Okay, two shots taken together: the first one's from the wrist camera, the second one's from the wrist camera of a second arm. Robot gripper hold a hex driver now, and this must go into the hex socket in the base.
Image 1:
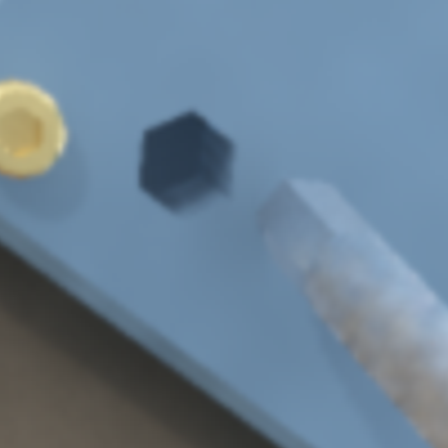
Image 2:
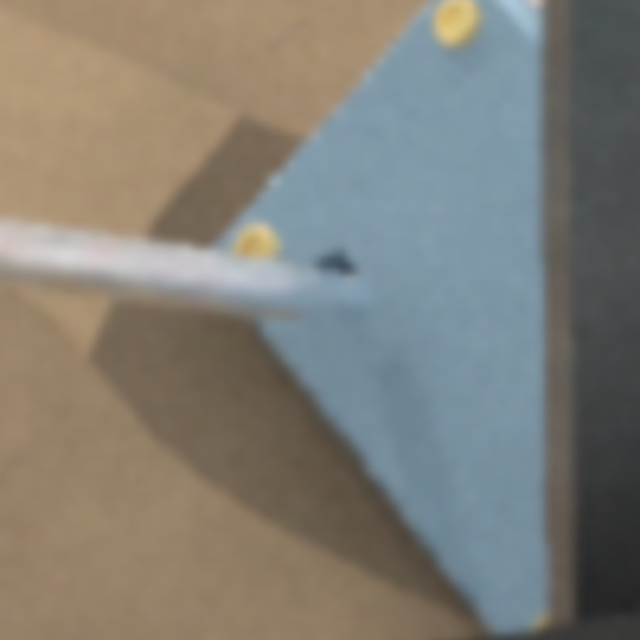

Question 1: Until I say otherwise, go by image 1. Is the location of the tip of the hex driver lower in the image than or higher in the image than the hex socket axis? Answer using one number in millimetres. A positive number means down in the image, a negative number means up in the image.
2.9
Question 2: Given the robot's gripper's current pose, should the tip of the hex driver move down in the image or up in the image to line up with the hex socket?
Up
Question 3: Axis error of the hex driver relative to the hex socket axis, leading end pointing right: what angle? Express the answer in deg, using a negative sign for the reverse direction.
1
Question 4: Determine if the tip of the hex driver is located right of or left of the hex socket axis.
Right
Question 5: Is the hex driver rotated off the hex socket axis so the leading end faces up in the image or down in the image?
Up
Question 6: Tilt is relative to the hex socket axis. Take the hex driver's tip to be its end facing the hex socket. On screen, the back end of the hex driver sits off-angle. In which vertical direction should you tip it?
Up
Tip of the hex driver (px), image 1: [299, 219]
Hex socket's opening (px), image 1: [187, 165]
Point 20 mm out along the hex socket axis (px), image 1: [295, 243]
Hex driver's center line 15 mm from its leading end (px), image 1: [383, 313]
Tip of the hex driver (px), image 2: [354, 301]
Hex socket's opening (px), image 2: [332, 279]
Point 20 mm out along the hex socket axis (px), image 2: [209, 235]
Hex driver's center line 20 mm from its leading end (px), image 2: [225, 283]
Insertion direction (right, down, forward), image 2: [0.47, 0.23, 0.85]
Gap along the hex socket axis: 3.1 mm
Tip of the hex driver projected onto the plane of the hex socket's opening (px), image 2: [372, 307]
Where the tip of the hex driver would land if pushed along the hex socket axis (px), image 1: [282, 207]
